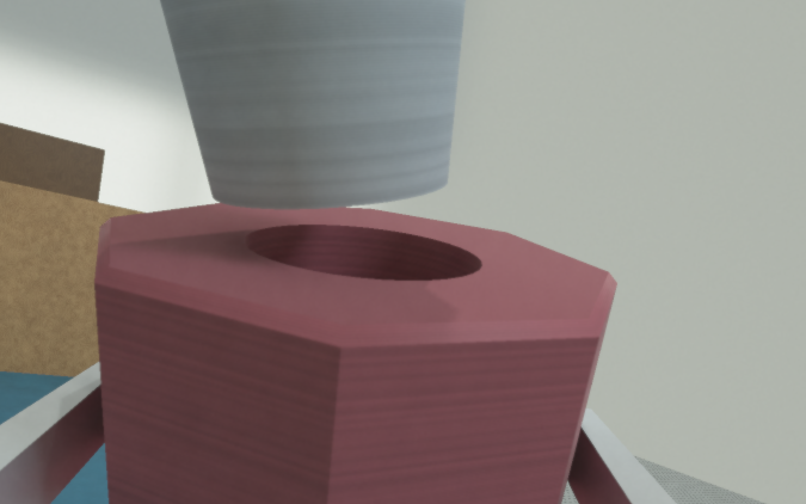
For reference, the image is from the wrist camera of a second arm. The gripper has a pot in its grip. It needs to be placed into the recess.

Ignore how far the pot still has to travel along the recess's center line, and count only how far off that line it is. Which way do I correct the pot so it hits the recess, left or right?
right
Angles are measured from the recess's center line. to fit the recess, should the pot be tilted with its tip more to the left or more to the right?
left
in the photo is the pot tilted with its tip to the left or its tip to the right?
right
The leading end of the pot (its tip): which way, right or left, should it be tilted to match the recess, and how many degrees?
Left, 9°
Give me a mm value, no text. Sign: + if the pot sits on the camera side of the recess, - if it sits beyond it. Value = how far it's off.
3
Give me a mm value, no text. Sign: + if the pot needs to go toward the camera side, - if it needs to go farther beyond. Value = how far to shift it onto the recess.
-3
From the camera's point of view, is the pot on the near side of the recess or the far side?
The near side.
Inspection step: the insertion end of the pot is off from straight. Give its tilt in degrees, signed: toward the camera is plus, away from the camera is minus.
-2°
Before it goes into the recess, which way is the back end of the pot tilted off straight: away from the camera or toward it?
The back end is tilted 2° toward the camera.
